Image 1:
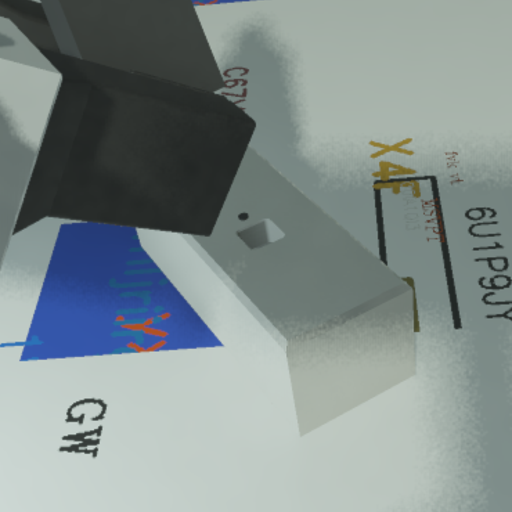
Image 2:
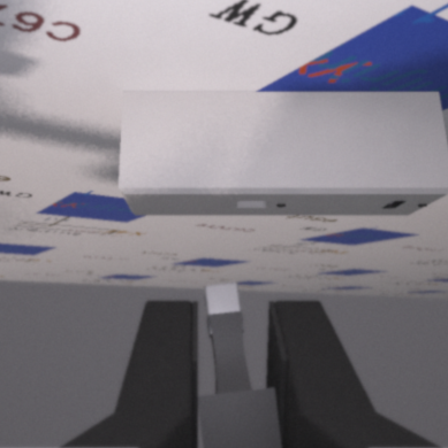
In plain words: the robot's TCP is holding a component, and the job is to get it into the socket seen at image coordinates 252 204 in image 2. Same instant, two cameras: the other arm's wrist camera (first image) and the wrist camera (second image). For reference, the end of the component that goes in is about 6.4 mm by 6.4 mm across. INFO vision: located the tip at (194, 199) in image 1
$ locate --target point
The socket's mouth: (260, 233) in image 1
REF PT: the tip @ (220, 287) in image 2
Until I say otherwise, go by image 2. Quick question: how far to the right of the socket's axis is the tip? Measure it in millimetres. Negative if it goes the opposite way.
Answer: -7
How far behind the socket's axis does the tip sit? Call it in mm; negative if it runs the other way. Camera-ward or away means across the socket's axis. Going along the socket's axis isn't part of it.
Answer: -14
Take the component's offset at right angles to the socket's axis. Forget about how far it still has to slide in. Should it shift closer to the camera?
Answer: No
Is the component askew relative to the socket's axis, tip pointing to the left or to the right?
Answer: left
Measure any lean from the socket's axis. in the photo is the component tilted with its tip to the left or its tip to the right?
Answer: left
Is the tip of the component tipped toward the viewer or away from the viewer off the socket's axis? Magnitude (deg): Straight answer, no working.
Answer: away, 5.8 degrees
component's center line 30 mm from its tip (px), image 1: (125, 26)
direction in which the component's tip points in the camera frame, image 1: [0.23, 0.71, 0.66]
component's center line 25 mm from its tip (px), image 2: (238, 437)
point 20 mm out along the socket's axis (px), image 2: (255, 297)
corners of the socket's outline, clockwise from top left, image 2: (238, 201), (269, 201), (265, 207), (236, 207)
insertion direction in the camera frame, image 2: [0.00, -0.93, 0.36]
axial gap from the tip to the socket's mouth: 19 mm
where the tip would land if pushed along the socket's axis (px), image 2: (219, 190)
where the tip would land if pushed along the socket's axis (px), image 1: (214, 286)
